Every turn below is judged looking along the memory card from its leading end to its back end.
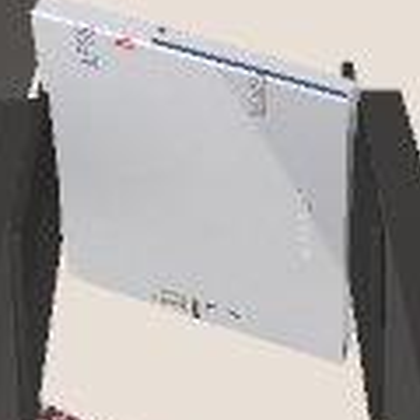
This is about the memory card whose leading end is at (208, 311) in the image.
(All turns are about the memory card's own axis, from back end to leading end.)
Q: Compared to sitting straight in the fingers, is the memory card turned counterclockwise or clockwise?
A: Counterclockwise
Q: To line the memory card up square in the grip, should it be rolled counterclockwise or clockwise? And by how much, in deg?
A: Clockwise, 23°
